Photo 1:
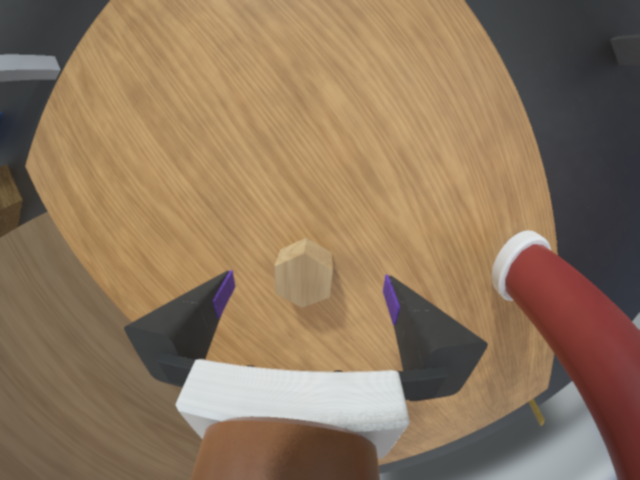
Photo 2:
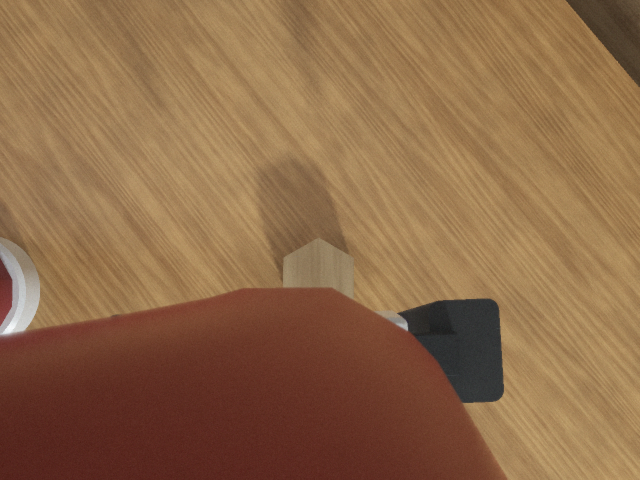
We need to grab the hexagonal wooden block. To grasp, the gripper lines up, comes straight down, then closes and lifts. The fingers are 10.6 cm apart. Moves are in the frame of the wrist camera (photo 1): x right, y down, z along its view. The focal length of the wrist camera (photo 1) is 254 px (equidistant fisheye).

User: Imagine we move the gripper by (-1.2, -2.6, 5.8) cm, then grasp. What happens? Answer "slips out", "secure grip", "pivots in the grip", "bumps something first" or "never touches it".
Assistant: slips out

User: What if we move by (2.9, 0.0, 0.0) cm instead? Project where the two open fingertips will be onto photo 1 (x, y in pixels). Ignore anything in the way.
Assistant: (274, 279) and (422, 281)

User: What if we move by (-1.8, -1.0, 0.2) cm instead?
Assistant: (212, 263) and (358, 269)

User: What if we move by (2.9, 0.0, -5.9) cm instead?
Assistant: (252, 298) and (463, 298)

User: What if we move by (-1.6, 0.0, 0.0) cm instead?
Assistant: (214, 277) and (361, 283)
